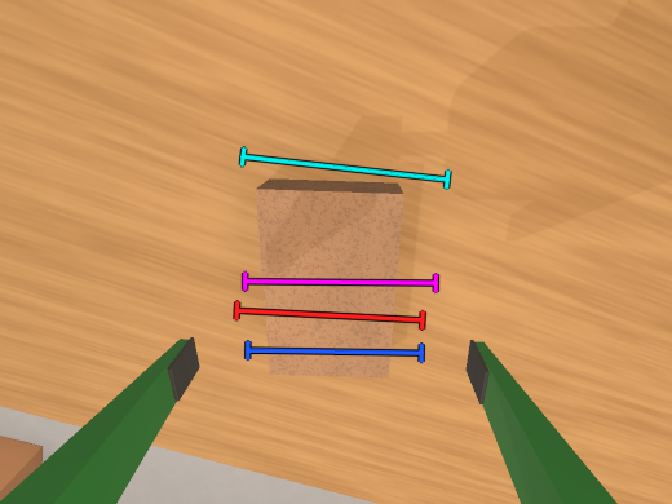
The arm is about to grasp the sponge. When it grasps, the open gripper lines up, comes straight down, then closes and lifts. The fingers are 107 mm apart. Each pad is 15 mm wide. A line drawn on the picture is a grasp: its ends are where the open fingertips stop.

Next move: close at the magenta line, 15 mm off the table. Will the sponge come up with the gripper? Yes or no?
Yes
